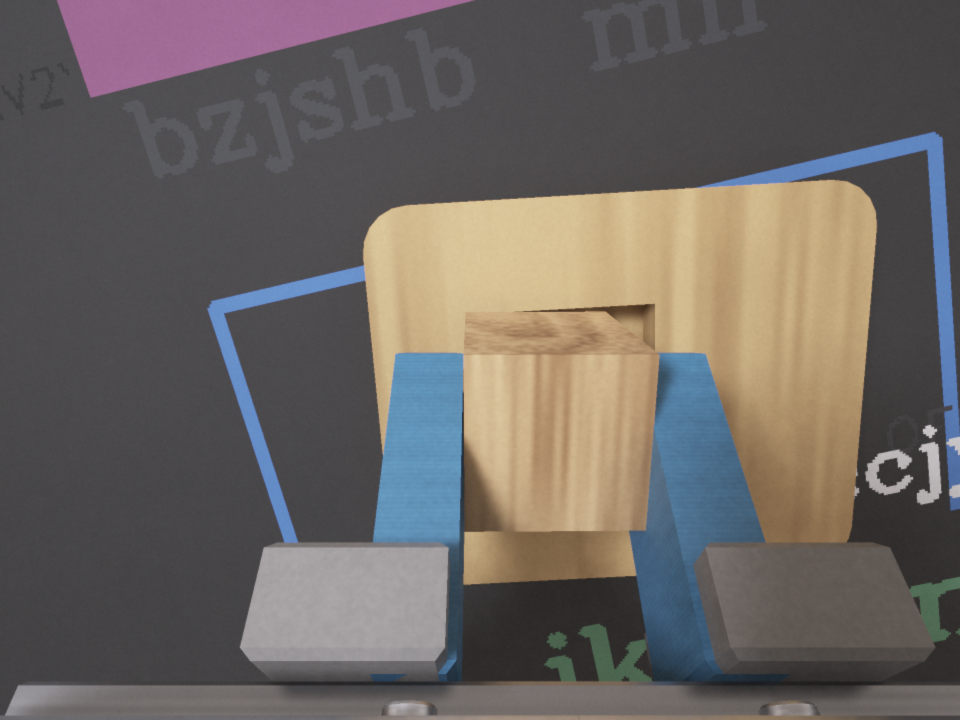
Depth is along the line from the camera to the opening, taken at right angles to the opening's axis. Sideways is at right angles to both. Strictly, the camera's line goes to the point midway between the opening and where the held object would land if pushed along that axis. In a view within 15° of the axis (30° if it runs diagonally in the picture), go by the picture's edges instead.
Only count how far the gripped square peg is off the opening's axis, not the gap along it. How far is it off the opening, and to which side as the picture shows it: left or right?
7.9 mm to the left
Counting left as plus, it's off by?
7.9 mm
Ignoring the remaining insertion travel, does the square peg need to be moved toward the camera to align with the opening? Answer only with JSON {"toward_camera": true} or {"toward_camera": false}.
{"toward_camera": false}
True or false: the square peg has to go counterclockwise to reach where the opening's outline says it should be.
True.
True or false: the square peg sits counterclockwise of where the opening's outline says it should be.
False.
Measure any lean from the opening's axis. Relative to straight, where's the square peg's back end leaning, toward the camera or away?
It's leaning away from the camera.
